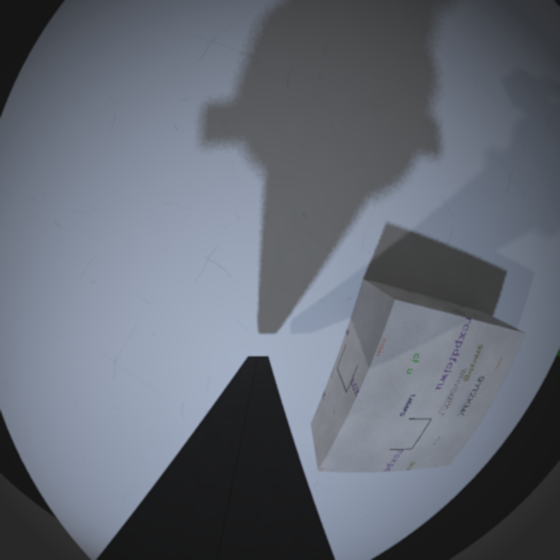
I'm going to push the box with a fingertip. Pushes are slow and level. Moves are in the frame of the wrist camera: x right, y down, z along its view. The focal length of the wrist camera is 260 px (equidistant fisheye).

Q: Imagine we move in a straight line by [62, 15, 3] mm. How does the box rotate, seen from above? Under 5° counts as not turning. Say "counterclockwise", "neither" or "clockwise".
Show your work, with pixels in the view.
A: The push goes from [258, 361] to [375, 382].
In the view, it goes mostly right.
The center of mass is at [419, 388]. Projected to the push's height, it's at [416, 385].
The push's line passes through the center of mass.
Pushing right, through the center of mass, slides it with almost no turn.
Answer: neither

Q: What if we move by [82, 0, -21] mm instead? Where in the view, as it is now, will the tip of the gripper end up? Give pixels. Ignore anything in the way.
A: [435, 365]

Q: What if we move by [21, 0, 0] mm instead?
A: [301, 361]
